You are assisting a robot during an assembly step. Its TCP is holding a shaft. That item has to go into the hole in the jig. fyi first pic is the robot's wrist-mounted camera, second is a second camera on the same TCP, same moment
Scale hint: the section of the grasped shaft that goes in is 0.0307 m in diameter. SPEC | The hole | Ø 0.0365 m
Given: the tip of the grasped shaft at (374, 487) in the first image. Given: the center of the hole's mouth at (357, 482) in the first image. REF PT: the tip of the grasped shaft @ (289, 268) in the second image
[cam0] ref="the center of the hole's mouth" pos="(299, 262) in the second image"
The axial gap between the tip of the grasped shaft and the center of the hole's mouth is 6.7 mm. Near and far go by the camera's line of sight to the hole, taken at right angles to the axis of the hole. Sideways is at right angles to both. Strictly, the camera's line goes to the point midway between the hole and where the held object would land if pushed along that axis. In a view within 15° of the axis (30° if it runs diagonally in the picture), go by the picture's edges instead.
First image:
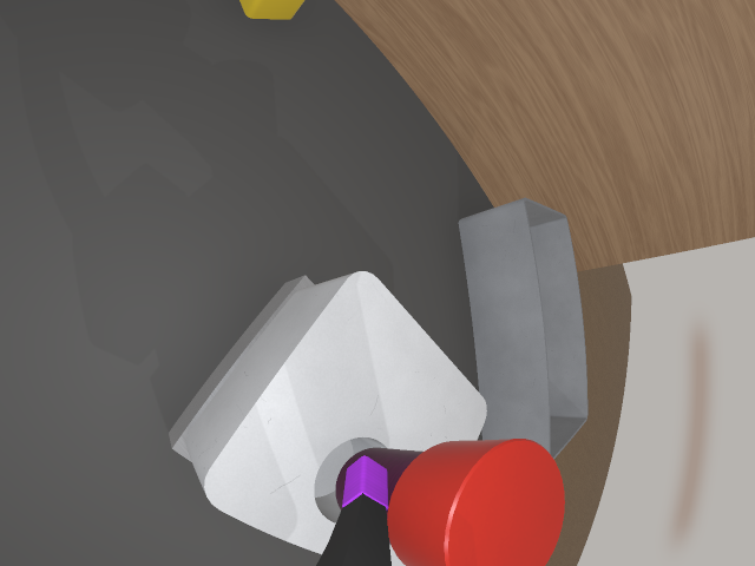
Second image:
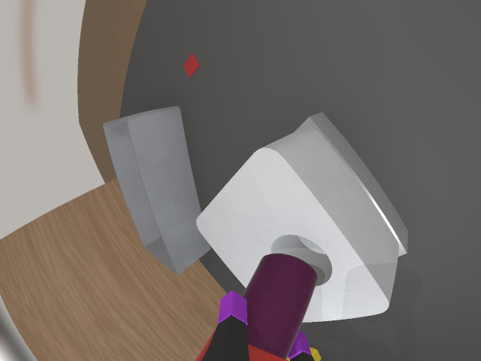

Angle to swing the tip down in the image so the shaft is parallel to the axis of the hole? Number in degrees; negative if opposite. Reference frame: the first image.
-4

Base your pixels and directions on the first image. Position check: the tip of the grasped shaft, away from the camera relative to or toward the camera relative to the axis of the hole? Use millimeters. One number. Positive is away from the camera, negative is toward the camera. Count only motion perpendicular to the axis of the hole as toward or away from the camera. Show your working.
The first image: tip at (374, 487), hole at (357, 482)
The second image: tip at (289, 268), hole at (299, 262)
Let g be the gap along the axis, d the offset away from the first image's camera, and s the offset downward in the first image
s ≈ -1.3 mm
In the first image it looks 6.0 mm out along the axis: 0.65 g + 0.76 d + 0.01 s = 6.0
In the second image it looks 5.3 mm out along the axis: 0.78 g - 0.26 d - 0.57 s = 5.3
Solving: g = 6.6 mm, d = 2.3 mm
Answer: 2.3

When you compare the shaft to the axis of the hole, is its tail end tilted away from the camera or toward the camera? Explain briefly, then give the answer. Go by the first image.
If it were straight, the shaft would be seen about 43° from end-on
It's seen about 28° from end-on
Its tail end leans 43 - 28 = 15° toward the camera, so its tip points away from the camera
Answer: Toward
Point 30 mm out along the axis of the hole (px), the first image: (414, 510)
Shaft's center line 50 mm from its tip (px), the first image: (466, 513)
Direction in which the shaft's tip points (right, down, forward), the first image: [-0.47, 0.37, 0.80]
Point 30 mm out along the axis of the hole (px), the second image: (268, 304)
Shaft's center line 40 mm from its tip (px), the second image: (256, 340)
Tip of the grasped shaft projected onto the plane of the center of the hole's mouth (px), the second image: (295, 260)
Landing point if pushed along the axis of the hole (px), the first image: (363, 481)

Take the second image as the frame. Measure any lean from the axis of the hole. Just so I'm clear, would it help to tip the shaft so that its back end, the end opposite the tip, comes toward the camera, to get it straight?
Yes

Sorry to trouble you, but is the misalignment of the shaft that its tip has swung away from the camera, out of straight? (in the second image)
No
